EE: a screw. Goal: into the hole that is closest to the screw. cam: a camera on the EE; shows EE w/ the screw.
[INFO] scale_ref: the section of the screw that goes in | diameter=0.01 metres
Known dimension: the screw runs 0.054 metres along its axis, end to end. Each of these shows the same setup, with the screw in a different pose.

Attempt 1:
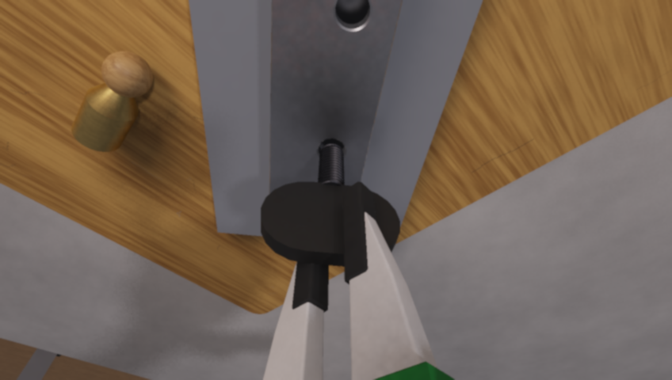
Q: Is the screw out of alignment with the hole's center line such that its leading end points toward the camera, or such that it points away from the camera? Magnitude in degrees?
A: 0 degrees
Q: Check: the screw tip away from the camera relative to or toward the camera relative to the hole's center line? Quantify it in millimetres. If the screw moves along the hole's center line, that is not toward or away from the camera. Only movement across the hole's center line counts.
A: 0.0 mm
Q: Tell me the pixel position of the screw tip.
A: [331, 153]
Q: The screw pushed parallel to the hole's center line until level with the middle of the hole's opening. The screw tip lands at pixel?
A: [331, 151]
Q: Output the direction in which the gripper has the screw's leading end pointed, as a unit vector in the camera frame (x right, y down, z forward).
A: [0.00, -0.64, 0.77]

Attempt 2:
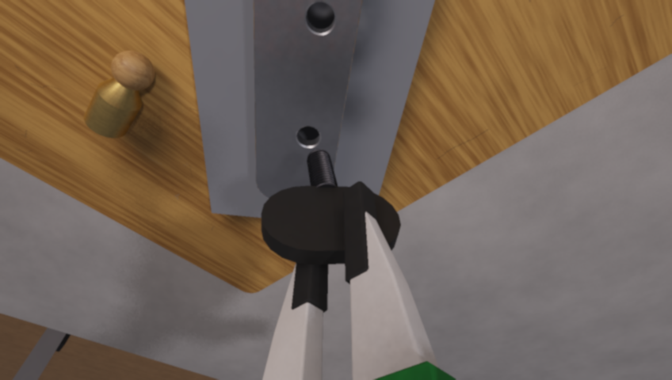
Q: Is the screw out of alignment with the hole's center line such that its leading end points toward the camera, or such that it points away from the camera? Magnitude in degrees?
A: away, 4 degrees
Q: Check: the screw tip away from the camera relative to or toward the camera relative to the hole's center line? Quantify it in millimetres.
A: toward, 6.3 mm
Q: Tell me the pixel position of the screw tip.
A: [318, 158]
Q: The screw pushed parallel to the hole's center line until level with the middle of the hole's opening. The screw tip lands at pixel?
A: [320, 126]
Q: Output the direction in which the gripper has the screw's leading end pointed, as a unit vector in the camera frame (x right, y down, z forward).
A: [-0.15, -0.59, 0.79]
